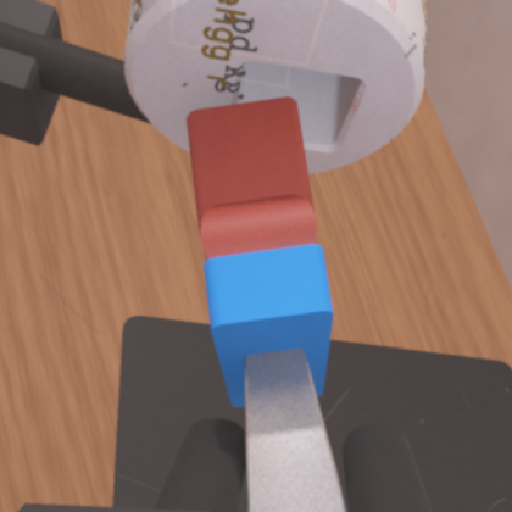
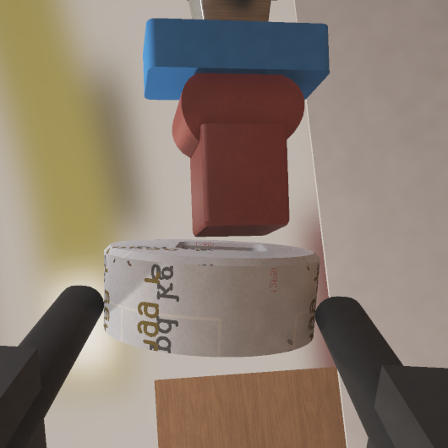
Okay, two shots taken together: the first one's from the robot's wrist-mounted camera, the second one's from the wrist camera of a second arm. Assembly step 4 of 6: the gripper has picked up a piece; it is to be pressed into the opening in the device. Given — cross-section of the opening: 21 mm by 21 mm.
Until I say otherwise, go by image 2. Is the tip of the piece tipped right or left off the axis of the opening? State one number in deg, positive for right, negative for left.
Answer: +5
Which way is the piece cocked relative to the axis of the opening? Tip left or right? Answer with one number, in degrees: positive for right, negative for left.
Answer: +5
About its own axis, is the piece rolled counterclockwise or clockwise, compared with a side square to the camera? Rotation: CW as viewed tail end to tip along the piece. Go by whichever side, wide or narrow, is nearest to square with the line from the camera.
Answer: counterclockwise
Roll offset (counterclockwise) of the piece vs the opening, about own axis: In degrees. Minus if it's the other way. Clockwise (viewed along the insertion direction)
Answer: +11
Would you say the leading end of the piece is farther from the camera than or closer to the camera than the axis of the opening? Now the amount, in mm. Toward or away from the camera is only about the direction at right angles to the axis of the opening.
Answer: closer, 8.2 mm
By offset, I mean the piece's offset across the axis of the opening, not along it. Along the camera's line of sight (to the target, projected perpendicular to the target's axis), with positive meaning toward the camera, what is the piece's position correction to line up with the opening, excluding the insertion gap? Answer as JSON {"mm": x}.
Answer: {"mm": -8.2}
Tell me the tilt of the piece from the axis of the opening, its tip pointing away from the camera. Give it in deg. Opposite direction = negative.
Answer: -11
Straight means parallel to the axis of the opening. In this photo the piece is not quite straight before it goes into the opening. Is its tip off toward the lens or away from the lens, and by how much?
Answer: Toward the lens, 11°
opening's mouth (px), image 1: [292, 110]
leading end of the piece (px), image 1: [244, 137]
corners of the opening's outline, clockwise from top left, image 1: [244, 63], [363, 82], [333, 150], [231, 135]
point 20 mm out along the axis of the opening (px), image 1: [285, 208]
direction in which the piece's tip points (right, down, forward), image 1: [-0.12, -0.96, 0.25]
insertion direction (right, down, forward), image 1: [0.08, -0.98, 0.19]
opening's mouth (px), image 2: [221, 246]
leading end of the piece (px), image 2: [238, 231]
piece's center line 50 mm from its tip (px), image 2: [231, 27]
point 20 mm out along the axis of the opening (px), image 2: [224, 167]
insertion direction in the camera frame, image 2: [-0.03, 0.98, 0.20]
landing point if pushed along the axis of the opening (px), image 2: [237, 249]
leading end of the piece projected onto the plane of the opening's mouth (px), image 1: [245, 116]
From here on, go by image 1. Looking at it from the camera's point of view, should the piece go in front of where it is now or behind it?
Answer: front
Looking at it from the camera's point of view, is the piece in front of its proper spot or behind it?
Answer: behind
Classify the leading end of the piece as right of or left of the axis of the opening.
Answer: left
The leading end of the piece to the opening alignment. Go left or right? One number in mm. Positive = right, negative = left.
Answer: +8.7
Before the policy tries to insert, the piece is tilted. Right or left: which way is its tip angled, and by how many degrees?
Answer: Left, 11 degrees
